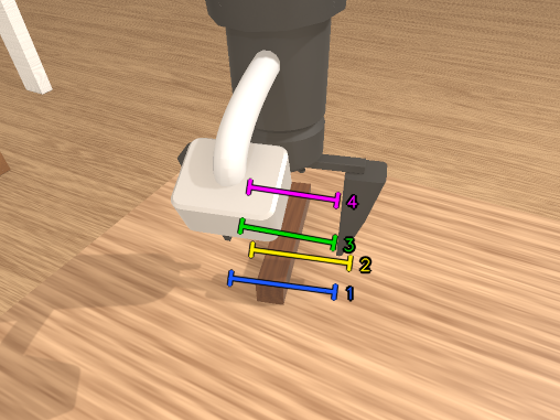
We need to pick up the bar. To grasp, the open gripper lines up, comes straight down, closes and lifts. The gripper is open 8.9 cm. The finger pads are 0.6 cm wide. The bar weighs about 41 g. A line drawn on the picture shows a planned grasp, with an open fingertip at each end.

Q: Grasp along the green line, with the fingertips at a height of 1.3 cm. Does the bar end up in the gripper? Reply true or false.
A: true
